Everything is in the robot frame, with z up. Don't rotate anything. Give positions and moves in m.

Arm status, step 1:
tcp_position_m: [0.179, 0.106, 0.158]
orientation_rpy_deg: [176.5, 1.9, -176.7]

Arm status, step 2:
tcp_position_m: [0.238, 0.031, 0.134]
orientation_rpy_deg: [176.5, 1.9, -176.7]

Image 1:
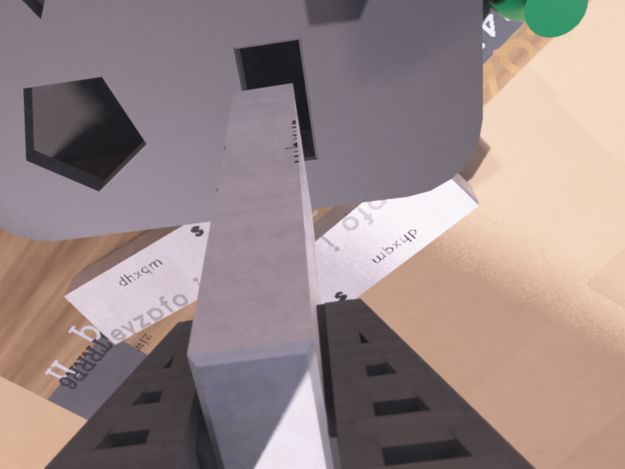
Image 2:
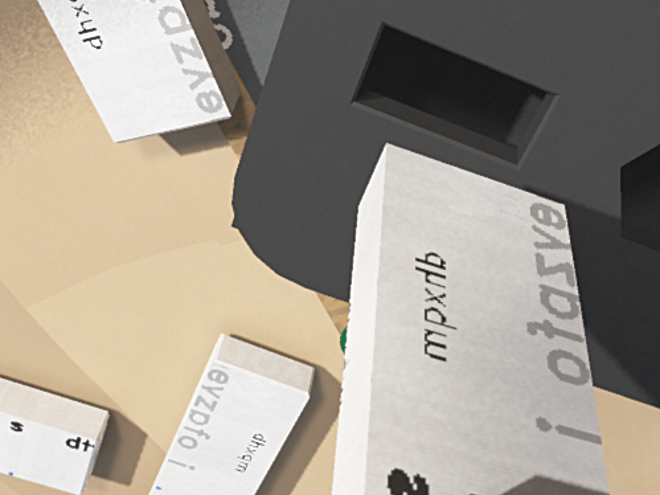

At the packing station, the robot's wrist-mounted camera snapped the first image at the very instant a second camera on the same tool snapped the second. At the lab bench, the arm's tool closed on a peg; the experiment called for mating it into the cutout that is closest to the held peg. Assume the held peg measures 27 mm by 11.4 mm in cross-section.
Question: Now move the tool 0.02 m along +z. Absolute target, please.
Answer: [0.238, 0.031, 0.154]
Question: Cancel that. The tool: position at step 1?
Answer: [0.179, 0.106, 0.158]
